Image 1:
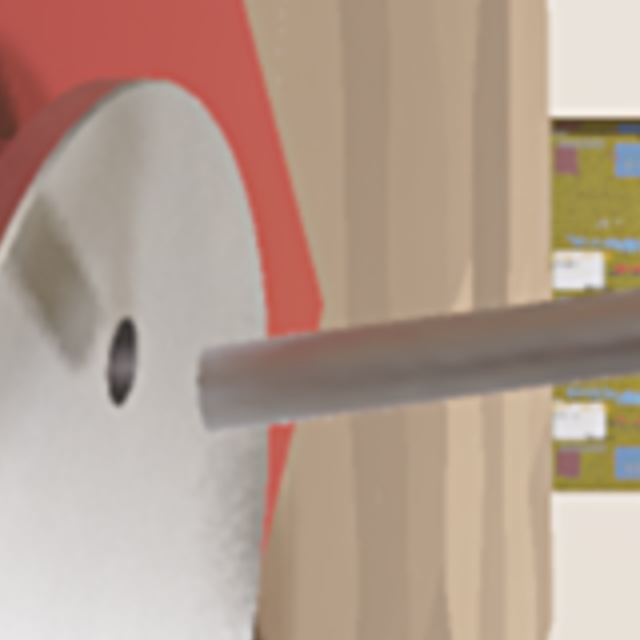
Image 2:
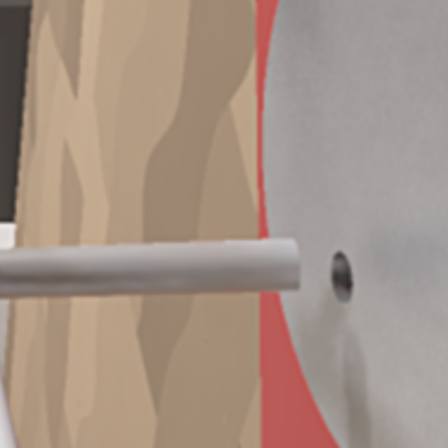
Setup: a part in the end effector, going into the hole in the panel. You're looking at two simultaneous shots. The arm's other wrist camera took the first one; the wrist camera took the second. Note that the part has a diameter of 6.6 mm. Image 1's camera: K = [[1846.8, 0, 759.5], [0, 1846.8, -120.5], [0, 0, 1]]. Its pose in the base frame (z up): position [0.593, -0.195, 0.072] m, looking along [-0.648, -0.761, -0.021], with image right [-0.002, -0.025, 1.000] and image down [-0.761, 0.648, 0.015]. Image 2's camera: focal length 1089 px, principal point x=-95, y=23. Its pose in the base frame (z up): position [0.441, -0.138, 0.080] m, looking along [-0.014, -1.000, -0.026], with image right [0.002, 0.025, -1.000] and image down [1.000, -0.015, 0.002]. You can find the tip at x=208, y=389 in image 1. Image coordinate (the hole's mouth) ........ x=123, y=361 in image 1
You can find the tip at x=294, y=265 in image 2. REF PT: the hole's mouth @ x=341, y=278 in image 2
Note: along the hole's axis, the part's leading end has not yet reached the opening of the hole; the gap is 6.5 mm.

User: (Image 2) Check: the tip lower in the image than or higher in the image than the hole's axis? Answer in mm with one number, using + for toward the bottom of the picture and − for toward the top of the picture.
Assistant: -1.7
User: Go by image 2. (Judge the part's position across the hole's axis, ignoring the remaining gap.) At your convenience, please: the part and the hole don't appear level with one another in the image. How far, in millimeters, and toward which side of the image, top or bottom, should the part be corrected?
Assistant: Toward the bottom, 1.7 mm
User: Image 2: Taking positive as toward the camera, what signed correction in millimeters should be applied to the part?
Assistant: -1.4 mm
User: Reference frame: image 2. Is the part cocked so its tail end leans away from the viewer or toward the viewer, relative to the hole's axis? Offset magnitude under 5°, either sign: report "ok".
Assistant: Away
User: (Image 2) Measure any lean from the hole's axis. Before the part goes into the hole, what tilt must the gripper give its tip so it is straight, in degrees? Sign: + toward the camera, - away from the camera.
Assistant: -9°
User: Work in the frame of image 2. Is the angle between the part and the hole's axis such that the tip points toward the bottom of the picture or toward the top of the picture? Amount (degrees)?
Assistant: 1° up
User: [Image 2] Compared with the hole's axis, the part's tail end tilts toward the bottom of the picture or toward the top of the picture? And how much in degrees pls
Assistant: 1° down
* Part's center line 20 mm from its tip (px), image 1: x=466, y=354
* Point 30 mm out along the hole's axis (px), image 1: x=509, y=369
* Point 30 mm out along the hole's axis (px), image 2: x=111, y=279
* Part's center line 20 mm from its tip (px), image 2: x=136, y=269
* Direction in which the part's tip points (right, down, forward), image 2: [0.99, -0.06, -0.12]
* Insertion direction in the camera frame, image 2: [1.00, 0.00, 0.03]
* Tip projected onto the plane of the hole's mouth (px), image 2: x=344, y=264
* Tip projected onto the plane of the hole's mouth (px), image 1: x=125, y=387
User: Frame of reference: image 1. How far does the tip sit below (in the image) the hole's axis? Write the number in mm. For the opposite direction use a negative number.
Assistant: 1.9
